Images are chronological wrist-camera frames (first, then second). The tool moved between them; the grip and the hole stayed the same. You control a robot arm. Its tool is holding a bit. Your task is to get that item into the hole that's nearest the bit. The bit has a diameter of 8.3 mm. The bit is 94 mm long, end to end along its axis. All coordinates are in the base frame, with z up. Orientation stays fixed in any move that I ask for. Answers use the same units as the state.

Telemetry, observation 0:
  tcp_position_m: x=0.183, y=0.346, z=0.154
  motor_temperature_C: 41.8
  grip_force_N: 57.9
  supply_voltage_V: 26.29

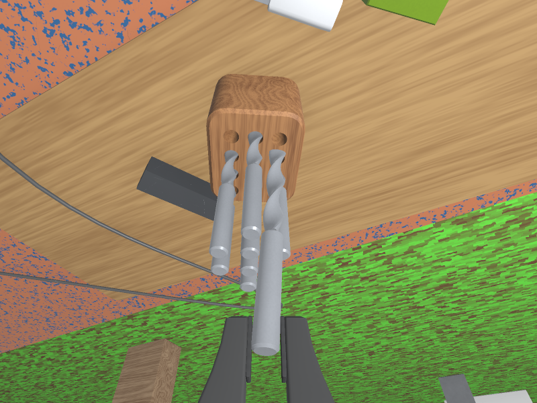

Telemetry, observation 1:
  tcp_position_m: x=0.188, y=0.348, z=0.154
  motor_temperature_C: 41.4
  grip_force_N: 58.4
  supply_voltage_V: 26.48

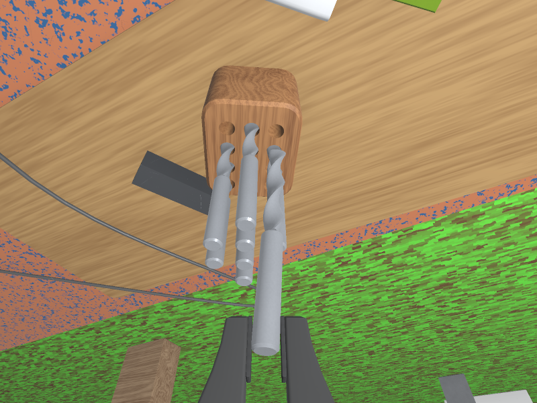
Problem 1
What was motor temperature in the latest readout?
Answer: 41.4 C
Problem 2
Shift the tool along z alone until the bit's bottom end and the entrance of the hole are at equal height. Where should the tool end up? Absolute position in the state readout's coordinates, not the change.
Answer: x=0.188, y=0.348, z=0.130
